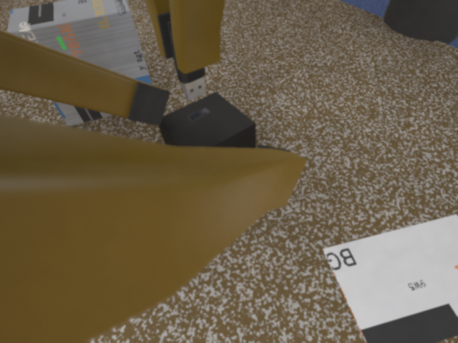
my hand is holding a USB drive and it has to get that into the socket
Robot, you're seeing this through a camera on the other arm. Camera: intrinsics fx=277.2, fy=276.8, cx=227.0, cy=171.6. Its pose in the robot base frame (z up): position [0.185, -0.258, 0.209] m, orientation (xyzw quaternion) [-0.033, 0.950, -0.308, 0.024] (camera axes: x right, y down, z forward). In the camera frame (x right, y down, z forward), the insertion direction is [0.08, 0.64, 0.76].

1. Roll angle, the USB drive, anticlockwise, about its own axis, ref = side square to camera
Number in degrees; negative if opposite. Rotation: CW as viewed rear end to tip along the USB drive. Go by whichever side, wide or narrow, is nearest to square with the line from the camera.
25
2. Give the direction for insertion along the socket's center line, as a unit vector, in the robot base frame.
[-0.06, 0.07, -1.00]
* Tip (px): (195, 95)
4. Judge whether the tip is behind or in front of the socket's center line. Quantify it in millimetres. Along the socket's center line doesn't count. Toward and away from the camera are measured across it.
In front, 0.2 mm
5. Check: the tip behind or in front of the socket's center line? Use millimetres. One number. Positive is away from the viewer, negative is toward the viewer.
-0.2
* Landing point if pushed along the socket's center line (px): (199, 114)
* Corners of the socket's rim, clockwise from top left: (188, 116), (205, 108), (209, 112), (192, 120)
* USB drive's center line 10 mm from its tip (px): (192, 80)
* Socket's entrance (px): (199, 114)
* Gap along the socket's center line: 13.8 mm
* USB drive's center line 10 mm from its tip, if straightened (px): (192, 80)
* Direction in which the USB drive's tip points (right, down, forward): [0.07, 0.64, 0.76]
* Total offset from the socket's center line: 0.2 mm
